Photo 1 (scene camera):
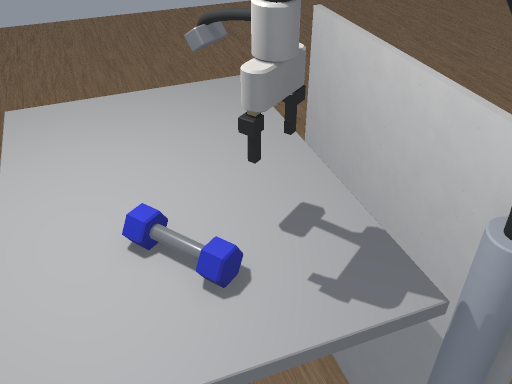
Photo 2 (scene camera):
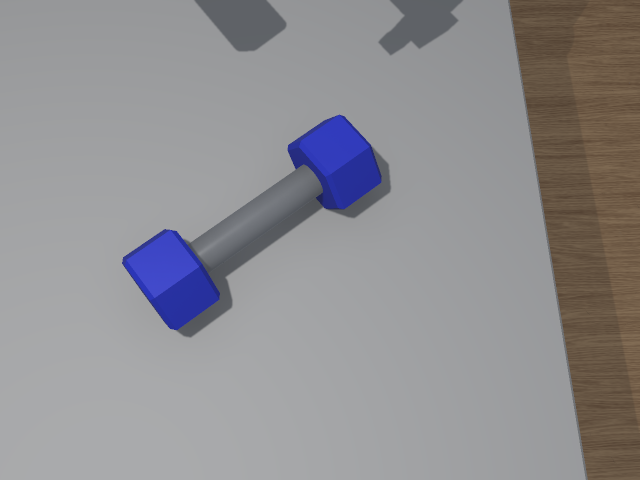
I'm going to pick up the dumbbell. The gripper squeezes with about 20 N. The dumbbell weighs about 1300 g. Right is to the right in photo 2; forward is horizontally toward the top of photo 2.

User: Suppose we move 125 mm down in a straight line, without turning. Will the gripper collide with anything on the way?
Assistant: No.
